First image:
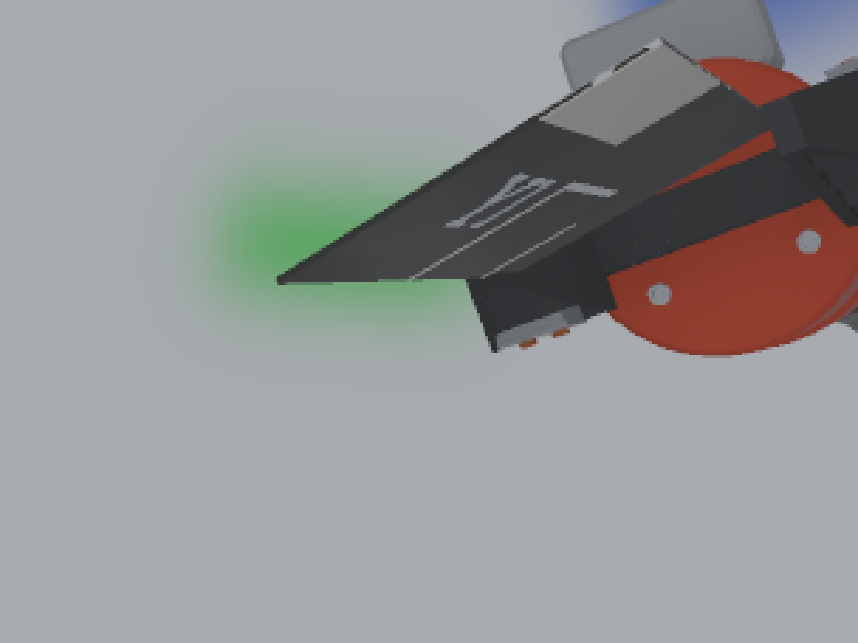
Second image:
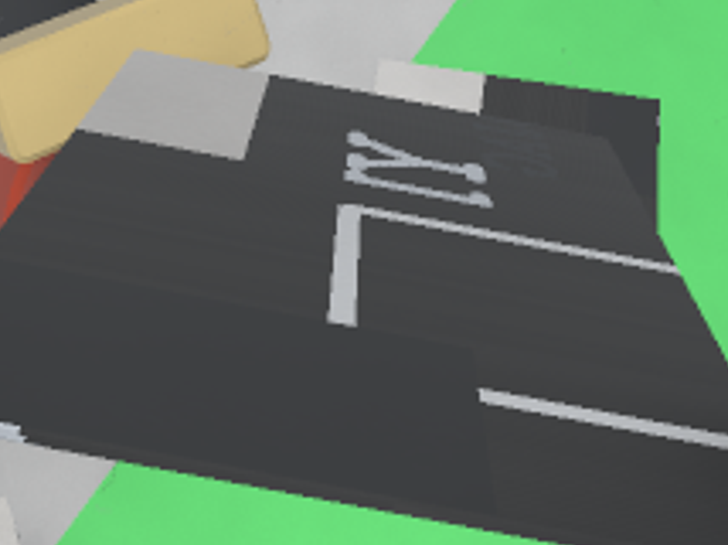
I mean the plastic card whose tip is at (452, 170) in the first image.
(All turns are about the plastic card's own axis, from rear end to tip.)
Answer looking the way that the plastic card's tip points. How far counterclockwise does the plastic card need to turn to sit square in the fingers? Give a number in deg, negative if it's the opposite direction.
8
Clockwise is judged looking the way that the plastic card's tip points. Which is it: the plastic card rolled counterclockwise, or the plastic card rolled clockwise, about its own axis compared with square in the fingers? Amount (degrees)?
8 deg clockwise
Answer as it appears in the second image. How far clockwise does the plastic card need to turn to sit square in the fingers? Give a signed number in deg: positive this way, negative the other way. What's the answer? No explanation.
-8
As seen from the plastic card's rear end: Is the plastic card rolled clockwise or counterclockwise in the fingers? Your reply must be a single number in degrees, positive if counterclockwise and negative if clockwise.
-8
